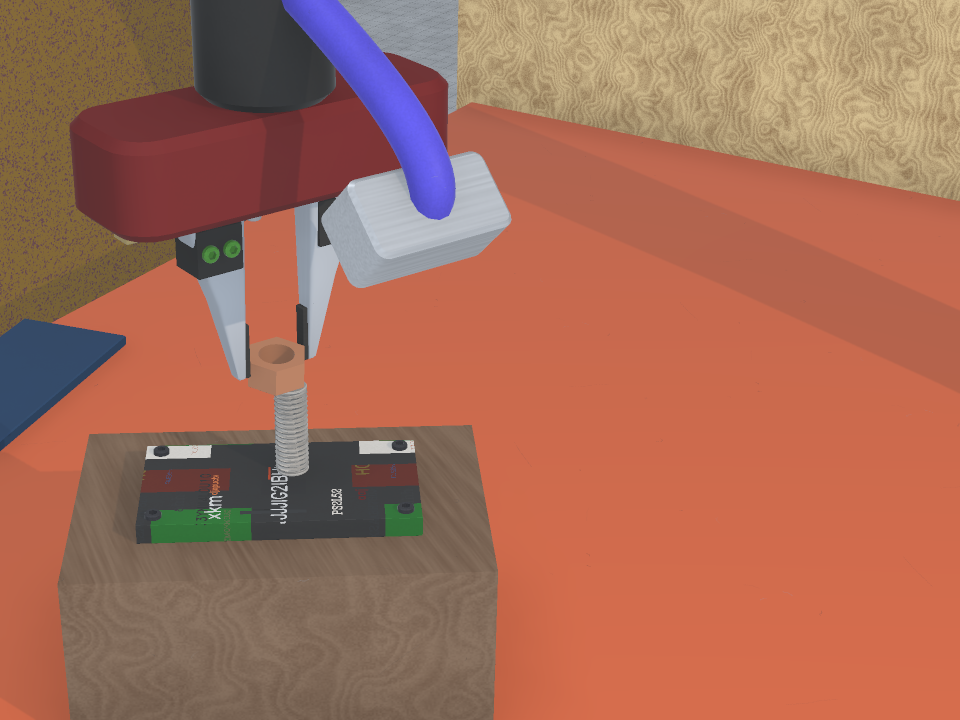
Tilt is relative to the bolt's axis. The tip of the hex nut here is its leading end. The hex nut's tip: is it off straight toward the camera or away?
Away, by 7°.

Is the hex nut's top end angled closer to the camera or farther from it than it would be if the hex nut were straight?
It's angled closer to the camera.

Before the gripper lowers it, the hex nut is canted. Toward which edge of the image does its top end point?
Right

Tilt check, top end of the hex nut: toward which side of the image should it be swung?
Left

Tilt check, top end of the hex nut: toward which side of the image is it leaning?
Right

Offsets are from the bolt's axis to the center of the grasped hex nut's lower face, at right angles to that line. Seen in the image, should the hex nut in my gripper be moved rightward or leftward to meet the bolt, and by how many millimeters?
Rightward, 4.8 mm

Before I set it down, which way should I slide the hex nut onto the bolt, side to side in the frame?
Right
